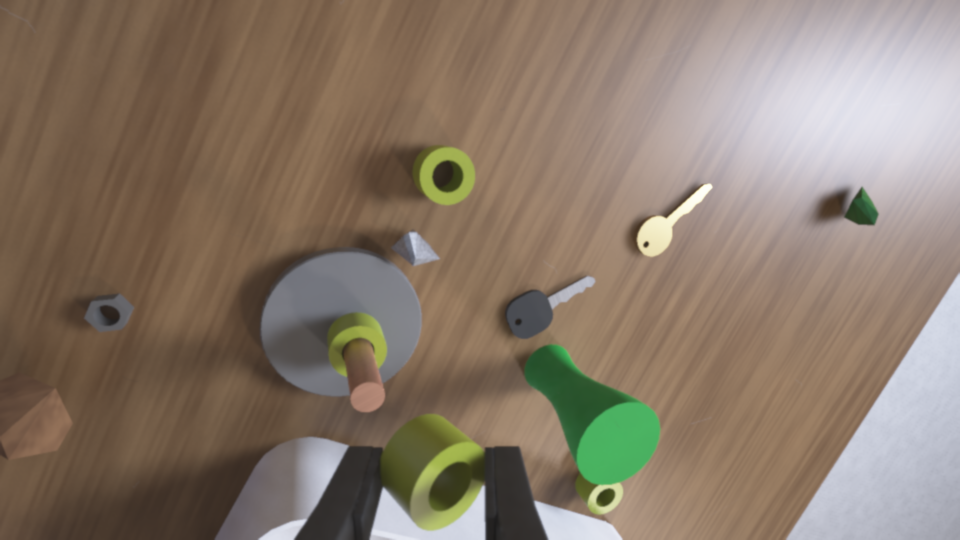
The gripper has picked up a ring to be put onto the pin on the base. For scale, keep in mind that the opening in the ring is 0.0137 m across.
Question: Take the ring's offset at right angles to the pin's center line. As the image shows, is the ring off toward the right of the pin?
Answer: Yes

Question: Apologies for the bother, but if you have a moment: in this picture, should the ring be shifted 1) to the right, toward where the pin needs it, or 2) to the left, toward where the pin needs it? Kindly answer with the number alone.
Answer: 2

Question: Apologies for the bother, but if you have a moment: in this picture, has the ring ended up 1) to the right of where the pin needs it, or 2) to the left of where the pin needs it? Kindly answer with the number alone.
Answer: 1

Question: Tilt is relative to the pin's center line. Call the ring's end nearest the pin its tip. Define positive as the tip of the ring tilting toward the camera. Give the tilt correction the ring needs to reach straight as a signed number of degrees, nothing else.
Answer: -4

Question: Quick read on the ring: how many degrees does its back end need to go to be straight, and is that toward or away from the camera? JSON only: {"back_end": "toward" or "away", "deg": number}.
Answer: {"back_end": "toward", "deg": 4}

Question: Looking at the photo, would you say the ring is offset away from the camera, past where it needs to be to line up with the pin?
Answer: No

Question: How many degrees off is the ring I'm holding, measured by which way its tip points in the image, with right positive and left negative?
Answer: -21°
